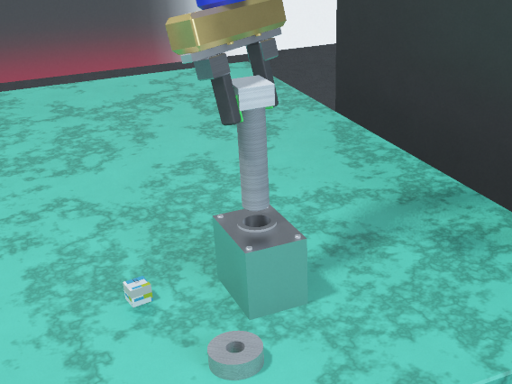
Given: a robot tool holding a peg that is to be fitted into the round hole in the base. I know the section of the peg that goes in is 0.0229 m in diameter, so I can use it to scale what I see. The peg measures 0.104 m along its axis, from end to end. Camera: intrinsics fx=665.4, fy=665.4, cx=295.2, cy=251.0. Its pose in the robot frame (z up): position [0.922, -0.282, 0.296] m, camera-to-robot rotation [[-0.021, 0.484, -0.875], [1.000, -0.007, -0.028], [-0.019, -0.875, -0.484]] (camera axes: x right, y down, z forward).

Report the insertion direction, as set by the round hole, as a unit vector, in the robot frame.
[0.00, 0.00, -1.00]
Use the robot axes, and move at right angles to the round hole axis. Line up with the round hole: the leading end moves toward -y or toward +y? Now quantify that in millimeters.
+y, 0.1 mm
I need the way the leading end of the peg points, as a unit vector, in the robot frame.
[0.00, 0.00, -1.00]
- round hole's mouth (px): (256, 221)
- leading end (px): (255, 205)
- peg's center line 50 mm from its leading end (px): (252, 149)
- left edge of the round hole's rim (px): (242, 221)
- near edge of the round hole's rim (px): (257, 227)
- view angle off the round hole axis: 64°
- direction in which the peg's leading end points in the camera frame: [0.02, 0.87, 0.49]
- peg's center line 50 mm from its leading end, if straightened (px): (252, 149)
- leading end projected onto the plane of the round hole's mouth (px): (256, 221)
